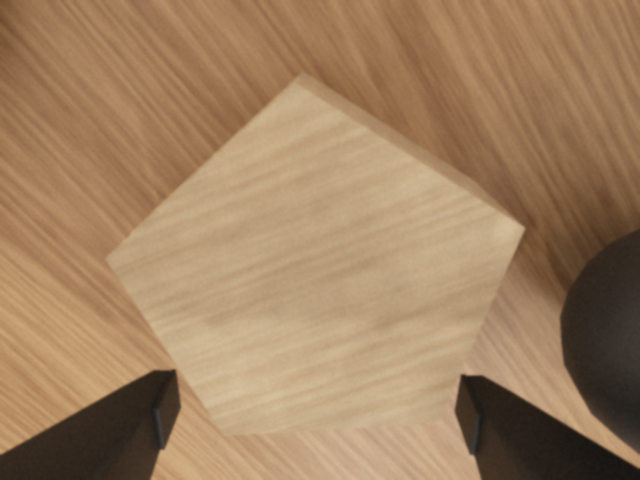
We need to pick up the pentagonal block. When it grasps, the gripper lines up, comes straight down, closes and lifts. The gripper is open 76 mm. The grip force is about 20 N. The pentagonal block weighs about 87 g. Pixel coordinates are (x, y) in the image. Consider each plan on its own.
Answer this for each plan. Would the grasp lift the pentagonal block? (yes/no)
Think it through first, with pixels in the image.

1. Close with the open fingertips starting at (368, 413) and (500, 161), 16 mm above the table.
Way in: clear.
The fingers overlap it by 17 mm from their tips.
Width at the pads: 58 mm
Once gripped, the pads press on it about 20° from head-on.
Weight: about 87 g
Center of mass: (318, 266), 30 mm horizontally from the middle of where it's gripped
The pads can hold that.
Answer: yes

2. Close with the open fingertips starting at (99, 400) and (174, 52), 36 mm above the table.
Way in: clear.
Between the pads: nothing. They close 3 mm short of it.
Answer: no
